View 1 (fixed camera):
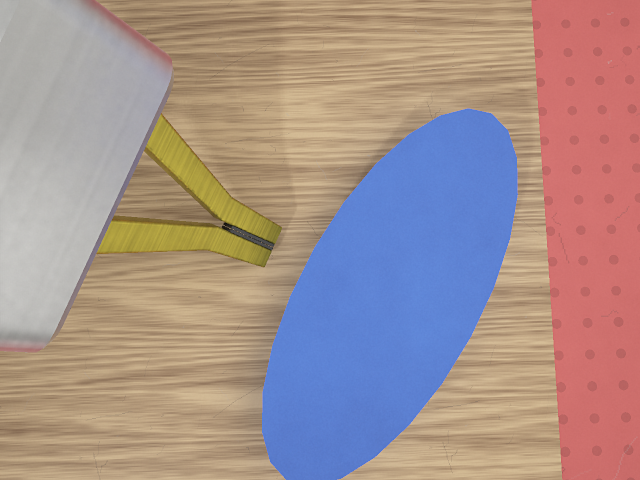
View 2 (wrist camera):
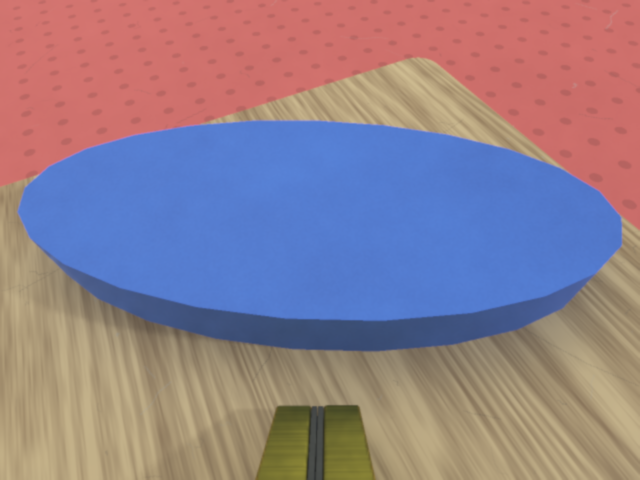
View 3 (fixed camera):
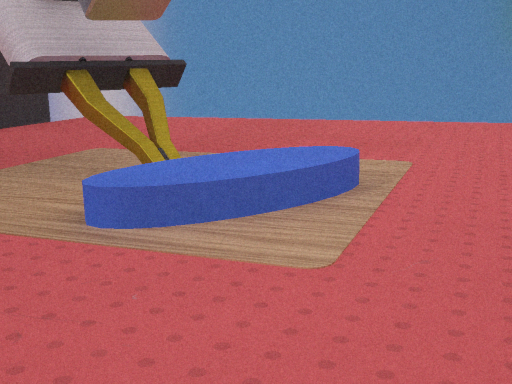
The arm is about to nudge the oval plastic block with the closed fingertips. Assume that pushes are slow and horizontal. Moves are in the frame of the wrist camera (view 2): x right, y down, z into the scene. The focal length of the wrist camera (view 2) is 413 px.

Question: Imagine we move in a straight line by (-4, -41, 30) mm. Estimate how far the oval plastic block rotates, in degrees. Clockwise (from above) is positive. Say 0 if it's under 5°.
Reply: 0

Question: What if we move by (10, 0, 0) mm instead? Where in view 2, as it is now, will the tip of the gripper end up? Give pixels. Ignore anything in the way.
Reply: (361, 423)

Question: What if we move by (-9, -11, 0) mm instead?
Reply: (278, 374)

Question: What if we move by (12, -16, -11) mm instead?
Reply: (376, 366)
